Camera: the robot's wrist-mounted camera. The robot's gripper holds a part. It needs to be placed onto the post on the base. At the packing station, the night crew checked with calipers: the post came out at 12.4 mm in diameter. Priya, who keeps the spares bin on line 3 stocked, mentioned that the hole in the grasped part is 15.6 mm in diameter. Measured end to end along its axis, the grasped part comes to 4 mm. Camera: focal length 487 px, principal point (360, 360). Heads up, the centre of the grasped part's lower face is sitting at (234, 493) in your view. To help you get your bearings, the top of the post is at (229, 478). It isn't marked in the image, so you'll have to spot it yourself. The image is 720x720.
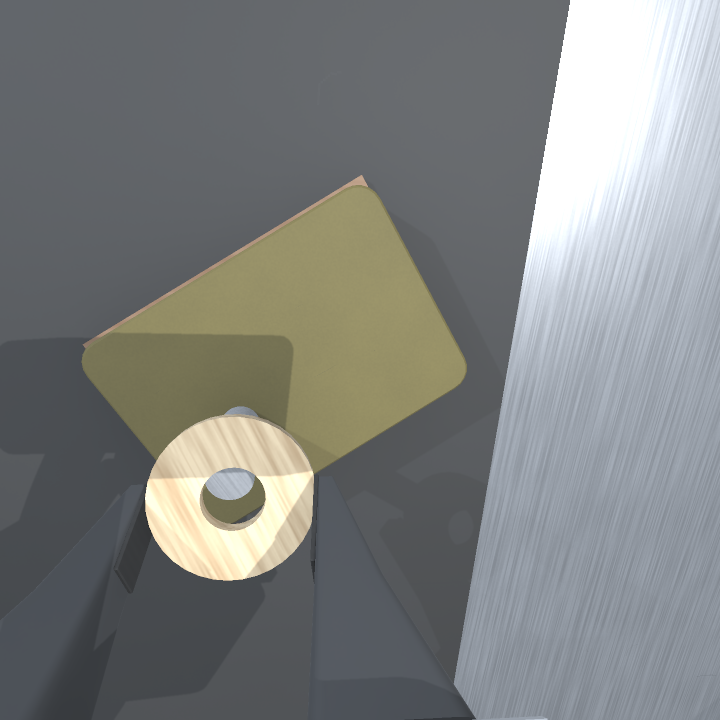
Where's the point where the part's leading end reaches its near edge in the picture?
(250, 415)

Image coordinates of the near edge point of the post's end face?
(233, 456)

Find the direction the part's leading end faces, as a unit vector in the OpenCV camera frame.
[-0.15, -0.06, 0.99]

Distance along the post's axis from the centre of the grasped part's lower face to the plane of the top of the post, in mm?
4.0 mm

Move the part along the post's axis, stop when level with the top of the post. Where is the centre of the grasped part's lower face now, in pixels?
(236, 485)

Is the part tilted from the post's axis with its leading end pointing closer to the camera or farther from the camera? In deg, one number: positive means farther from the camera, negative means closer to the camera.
11

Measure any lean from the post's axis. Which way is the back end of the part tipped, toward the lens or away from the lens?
Toward the lens

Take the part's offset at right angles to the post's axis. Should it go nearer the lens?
Yes

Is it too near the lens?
No

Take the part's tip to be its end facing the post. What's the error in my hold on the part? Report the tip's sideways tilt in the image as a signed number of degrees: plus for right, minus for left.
3°

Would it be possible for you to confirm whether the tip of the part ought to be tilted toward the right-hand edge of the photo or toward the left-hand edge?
It ought to be tilted toward the left-hand edge.

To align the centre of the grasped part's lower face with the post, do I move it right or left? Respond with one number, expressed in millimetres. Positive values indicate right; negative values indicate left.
-1.9

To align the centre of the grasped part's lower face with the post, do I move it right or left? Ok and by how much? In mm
1.9 mm left
